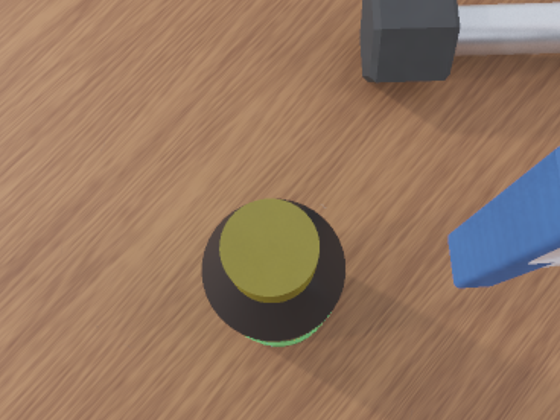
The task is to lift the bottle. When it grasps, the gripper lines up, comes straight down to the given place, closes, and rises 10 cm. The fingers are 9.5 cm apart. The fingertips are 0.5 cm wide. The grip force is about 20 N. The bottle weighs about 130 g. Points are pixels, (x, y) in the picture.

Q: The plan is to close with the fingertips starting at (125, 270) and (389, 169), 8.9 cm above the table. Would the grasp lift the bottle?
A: No.
